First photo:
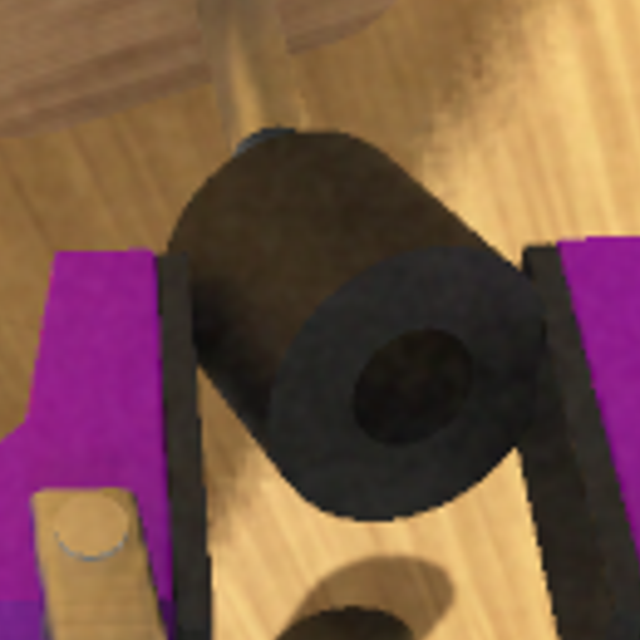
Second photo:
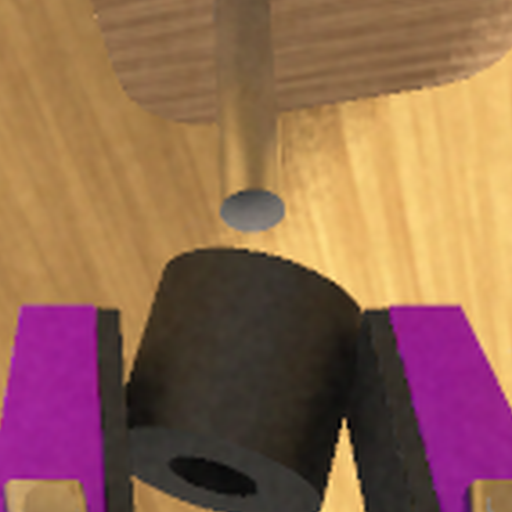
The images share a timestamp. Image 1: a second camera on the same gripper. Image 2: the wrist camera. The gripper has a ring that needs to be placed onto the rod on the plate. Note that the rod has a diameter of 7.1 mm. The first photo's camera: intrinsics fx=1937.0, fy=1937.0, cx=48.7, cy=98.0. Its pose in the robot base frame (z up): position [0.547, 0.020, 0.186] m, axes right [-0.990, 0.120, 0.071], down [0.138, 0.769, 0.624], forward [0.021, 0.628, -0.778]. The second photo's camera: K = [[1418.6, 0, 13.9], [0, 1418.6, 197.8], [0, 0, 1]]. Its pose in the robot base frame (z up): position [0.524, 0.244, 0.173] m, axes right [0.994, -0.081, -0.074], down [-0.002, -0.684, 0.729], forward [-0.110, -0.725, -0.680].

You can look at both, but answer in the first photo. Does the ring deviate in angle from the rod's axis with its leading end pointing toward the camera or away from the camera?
Away
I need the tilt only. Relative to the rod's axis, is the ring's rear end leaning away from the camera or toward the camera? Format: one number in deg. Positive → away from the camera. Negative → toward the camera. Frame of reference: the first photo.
-11
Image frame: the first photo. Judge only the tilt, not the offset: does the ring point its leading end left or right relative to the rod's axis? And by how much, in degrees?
Left, 17°
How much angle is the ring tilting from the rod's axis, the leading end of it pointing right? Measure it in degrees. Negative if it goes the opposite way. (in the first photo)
-17
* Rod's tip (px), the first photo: x=273, y=159
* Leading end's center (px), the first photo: x=290, y=256
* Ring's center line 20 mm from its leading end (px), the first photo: x=412, y=386
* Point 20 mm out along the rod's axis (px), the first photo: x=316, y=333
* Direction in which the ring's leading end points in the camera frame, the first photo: [-0.31, -0.38, 0.87]
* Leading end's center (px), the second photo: x=262, y=300
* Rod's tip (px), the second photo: x=252, y=211
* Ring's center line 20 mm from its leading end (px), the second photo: x=213, y=475
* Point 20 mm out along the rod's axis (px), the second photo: x=260, y=356
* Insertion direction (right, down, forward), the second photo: [0.07, -0.73, 0.68]
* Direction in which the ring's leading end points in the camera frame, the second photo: [0.32, -0.84, 0.45]
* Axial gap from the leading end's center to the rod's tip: 12 mm
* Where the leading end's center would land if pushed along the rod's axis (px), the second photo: x=257, y=214
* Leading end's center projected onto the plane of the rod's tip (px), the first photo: x=266, y=155
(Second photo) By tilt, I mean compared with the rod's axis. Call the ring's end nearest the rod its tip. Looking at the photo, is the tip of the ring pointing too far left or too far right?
It's pointing too far right.
